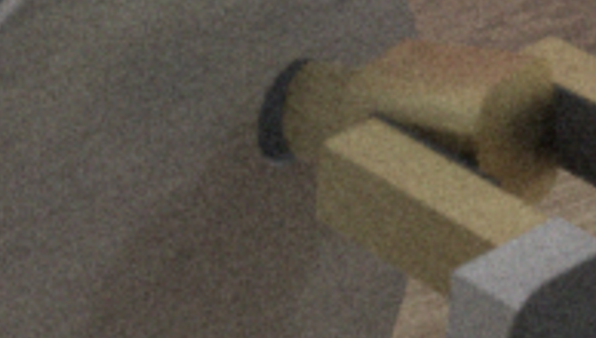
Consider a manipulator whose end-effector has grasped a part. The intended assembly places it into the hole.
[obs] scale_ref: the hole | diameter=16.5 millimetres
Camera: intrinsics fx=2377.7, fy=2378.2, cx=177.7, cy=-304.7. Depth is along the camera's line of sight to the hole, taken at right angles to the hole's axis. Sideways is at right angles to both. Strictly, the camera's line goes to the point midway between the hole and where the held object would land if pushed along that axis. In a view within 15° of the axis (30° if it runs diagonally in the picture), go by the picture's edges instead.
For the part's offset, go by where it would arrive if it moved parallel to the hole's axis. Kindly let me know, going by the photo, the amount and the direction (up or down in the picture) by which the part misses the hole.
Up, 1.2 mm
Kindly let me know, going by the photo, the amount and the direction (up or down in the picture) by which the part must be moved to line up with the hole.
Down, 1.2 mm
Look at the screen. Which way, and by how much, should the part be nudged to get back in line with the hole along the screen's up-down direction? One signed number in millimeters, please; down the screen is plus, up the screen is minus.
+1.2 mm
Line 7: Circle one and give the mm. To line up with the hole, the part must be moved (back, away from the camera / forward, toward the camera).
Forward, toward the camera, 1.6 mm
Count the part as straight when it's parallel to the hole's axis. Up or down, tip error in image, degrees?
Down 10.1°
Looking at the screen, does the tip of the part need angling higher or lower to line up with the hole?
Higher
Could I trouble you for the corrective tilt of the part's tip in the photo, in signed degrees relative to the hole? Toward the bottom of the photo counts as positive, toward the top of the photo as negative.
-10.1°
